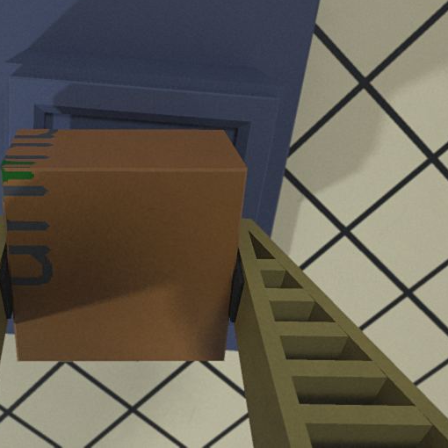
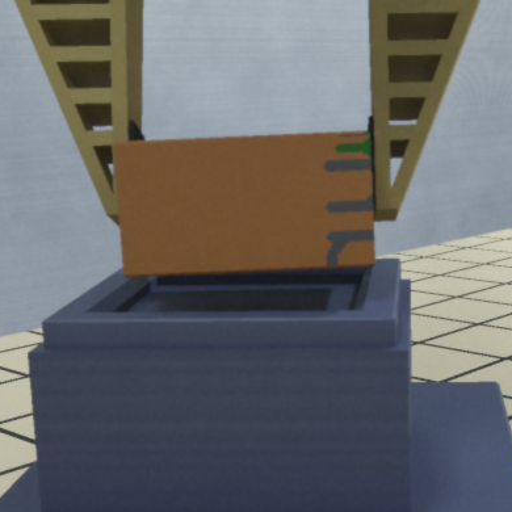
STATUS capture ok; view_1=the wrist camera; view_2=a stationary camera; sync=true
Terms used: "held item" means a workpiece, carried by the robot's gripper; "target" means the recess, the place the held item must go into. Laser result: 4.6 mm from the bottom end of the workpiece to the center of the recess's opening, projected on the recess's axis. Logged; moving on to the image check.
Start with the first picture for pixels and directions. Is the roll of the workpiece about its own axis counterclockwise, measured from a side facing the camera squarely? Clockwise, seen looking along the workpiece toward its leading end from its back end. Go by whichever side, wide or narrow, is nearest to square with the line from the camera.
No

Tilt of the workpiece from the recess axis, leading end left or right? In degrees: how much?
Left, 1°

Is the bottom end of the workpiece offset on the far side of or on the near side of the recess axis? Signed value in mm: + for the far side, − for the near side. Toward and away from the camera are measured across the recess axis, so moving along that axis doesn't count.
0

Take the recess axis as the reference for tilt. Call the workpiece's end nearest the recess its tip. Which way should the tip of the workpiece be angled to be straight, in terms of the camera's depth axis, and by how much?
Away from the camera, 4°

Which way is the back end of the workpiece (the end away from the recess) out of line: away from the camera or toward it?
Away from the camera

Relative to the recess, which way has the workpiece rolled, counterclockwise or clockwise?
Counterclockwise

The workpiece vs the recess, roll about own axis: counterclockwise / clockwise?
Counterclockwise

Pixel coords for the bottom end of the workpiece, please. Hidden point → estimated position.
(120, 220)

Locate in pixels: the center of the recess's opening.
(132, 213)

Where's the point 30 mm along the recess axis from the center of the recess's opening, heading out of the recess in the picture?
(135, 279)

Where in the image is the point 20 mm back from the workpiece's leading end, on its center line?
(121, 269)

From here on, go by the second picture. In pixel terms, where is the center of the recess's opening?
(243, 285)

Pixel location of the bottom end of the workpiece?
(258, 259)

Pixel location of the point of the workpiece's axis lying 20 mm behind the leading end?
(251, 147)

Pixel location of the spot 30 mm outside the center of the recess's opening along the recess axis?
(236, 117)

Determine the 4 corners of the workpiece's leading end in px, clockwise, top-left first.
(126, 277), (164, 254), (366, 244), (372, 266)

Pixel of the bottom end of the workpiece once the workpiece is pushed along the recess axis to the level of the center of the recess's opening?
(259, 284)

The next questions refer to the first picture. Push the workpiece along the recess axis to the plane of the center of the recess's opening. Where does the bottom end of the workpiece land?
(120, 211)

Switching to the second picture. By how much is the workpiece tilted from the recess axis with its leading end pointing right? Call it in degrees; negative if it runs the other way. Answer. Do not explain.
1

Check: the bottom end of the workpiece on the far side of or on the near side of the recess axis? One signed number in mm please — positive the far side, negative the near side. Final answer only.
-1
